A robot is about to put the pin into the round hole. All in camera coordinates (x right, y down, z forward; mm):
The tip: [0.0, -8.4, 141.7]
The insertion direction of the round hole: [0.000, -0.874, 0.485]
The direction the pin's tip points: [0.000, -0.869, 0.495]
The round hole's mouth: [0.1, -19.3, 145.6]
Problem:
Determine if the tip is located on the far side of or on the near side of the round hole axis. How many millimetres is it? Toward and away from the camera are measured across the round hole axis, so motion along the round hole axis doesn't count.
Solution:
2 mm to the far side
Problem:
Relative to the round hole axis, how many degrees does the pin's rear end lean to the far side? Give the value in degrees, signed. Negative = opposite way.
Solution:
-0.7
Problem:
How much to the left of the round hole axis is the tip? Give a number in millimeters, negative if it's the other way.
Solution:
0
